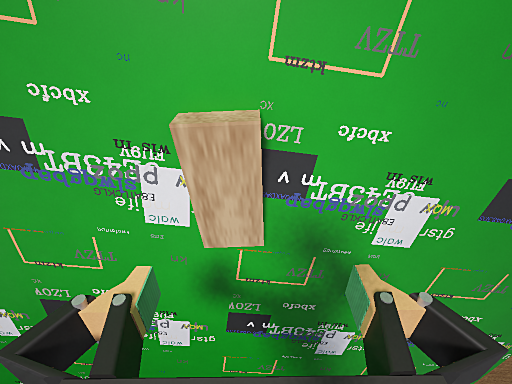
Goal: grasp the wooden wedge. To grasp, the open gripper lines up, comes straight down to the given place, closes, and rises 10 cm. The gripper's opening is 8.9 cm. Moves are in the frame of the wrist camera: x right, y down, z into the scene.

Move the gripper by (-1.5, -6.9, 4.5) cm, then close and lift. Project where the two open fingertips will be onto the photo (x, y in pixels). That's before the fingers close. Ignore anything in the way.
(160, 148) and (299, 148)

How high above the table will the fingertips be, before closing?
1.4 cm

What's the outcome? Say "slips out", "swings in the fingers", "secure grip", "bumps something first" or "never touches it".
secure grip

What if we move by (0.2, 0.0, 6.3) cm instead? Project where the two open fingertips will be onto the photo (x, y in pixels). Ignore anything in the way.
(194, 250) and (320, 249)

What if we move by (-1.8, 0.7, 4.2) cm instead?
(154, 269) and (296, 268)

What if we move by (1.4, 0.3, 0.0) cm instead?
(187, 286) and (379, 285)

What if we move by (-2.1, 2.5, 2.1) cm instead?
(133, 313) and (297, 312)
